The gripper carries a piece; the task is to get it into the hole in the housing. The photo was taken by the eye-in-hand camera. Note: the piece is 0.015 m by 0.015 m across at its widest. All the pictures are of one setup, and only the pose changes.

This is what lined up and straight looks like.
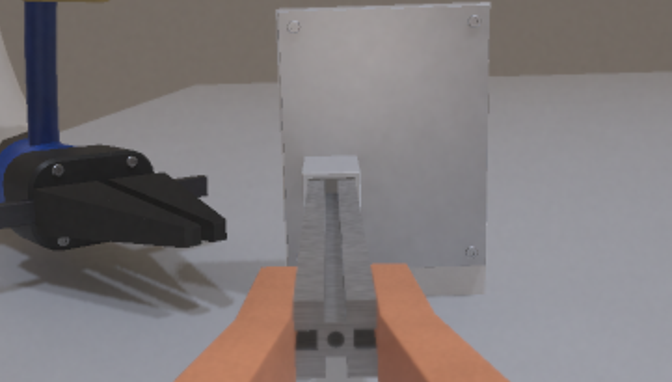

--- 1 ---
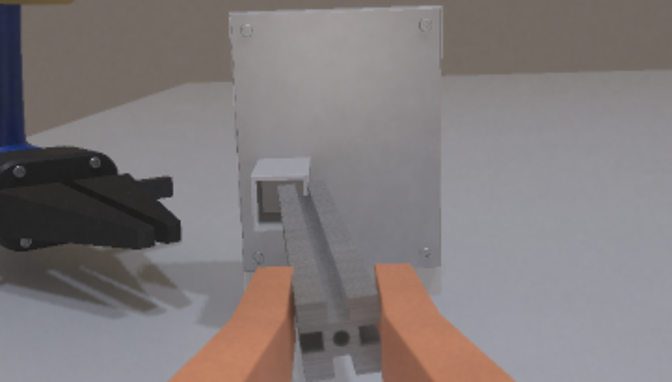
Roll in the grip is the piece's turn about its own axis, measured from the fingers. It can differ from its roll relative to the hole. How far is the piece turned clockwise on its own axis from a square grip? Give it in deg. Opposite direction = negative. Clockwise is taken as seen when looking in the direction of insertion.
-5

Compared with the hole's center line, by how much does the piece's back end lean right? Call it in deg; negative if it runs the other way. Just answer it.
5

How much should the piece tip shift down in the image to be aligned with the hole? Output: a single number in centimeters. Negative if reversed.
0.03

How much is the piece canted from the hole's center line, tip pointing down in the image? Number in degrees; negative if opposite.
1

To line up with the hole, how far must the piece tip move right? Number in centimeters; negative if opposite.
-0.76
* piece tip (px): [303, 205]
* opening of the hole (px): [280, 203]

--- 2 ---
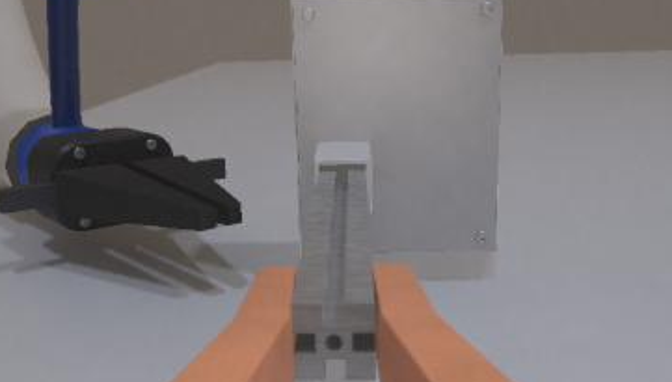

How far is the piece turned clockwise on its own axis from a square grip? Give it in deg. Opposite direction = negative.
0

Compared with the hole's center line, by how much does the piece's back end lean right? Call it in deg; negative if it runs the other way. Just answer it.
0

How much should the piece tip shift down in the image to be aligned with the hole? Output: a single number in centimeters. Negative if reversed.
0.00

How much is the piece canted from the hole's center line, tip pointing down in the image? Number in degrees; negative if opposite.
0

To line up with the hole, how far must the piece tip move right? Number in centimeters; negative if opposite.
0.00
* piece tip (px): [342, 193]
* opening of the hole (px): [343, 186]

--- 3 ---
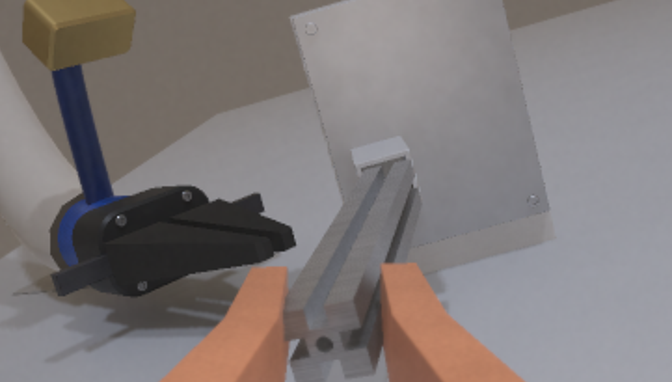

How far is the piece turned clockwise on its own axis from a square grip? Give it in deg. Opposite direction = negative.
-14

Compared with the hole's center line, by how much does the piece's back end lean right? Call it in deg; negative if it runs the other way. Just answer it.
-11

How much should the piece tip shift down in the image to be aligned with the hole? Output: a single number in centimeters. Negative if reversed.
0.14

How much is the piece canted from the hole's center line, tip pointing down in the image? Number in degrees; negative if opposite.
-3

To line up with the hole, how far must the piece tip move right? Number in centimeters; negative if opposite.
-0.06
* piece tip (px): [393, 186]
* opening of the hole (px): [388, 183]

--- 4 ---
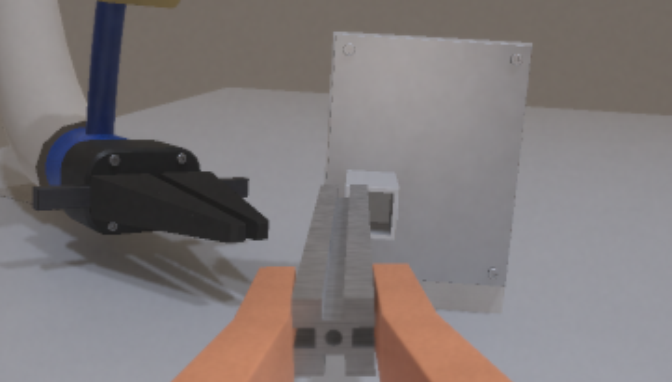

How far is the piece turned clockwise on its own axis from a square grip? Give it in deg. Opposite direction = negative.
0

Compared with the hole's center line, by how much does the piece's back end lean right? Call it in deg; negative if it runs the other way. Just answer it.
0

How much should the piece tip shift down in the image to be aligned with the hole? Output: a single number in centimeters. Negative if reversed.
0.69

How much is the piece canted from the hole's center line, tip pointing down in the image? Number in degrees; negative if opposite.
0

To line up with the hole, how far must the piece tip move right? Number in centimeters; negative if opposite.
0.89
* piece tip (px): [344, 207]
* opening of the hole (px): [370, 212]

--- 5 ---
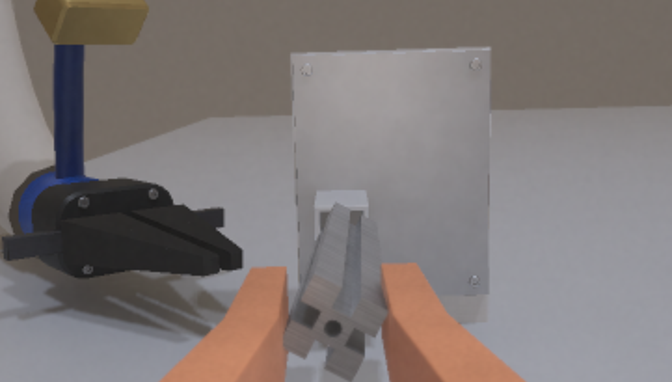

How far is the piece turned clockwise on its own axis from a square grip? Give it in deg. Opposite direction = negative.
28

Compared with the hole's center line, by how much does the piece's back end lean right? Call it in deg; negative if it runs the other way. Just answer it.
-2

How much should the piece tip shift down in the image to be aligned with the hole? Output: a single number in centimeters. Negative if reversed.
0.40

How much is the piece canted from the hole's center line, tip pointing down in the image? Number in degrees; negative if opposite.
4

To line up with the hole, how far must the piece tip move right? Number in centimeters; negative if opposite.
-0.11
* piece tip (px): [345, 232]
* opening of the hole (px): [341, 232]

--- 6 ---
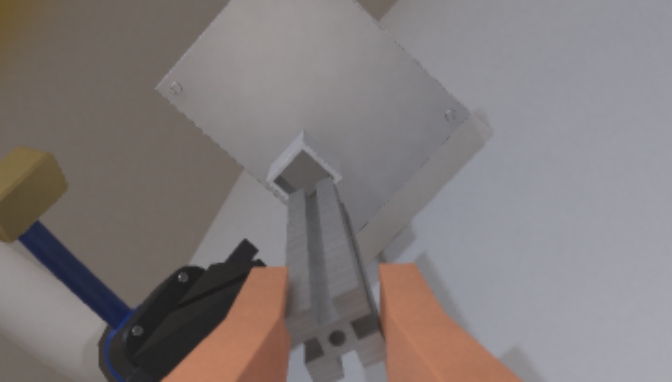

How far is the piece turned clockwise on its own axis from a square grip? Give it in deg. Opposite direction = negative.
-23

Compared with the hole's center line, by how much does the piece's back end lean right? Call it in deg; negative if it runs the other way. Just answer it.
1

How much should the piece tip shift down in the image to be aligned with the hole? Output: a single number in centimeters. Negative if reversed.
-0.50

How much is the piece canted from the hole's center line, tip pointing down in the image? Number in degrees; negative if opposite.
0

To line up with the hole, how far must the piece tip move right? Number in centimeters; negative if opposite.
-0.51
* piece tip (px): [319, 206]
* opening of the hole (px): [304, 180]

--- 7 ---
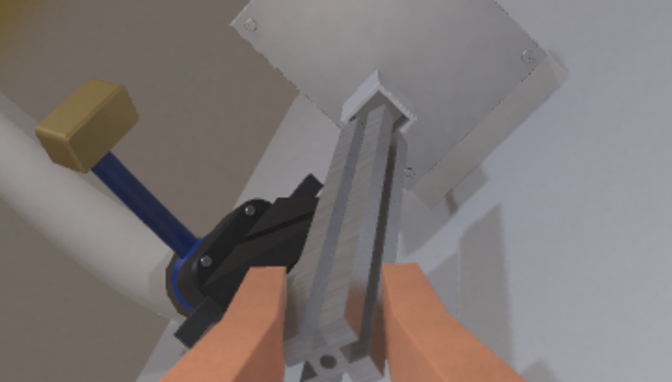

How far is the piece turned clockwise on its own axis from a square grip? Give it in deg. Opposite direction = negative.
-29

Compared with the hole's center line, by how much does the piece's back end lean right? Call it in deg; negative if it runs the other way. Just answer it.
-5

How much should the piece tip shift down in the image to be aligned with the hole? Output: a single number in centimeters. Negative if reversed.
0.15

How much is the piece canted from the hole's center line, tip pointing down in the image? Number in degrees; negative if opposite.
-9

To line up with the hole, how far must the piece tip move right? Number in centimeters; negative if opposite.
0.16
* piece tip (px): [375, 135]
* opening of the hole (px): [379, 120]
